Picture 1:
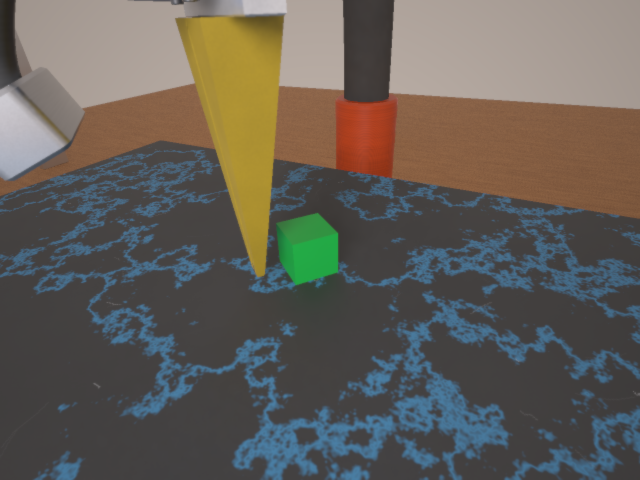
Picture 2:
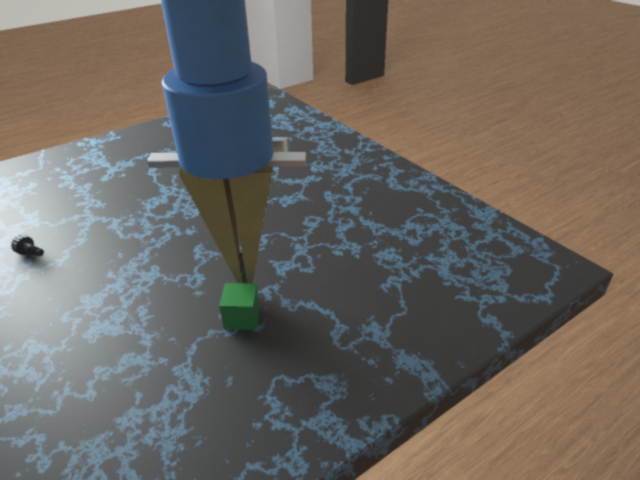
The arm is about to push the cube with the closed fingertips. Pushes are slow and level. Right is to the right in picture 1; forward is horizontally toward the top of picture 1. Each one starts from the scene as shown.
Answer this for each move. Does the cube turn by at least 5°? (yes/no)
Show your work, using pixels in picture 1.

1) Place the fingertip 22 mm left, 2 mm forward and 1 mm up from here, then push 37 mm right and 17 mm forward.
Center of mass: (307, 247)
Path: (220, 269) to (287, 251)
Looking along the push, its line passes 11 mm left of the center of mass.
Pushing on the left turns it clockwise.
Answer: yes

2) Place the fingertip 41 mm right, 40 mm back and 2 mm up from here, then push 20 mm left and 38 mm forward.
Center of mass: (307, 247)
Path: (335, 319) to (296, 270)
Looking along the push, its line passes 12 mm left of the center of mass.
Pushing on the left turns it clockwise.
Answer: yes

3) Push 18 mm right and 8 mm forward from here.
Center of mass: (307, 247)
Path: (258, 272) to (291, 263)
The line of the push goes through the center of mass.
That leaves almost no lever to turn it.
Answer: no

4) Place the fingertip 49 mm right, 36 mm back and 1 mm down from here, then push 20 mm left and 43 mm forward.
Center of mass: (307, 247)
Path: (352, 317) to (311, 265)
The line of the push goes through the center of mass.
That leaves almost no lever to turn it.
Answer: no

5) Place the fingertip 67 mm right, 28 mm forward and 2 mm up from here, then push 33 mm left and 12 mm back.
Center of mass: (307, 247)
Path: (373, 240) to (319, 252)
The line of the push goes through the center of mass.
That leaves almost no lever to turn it.
Answer: no
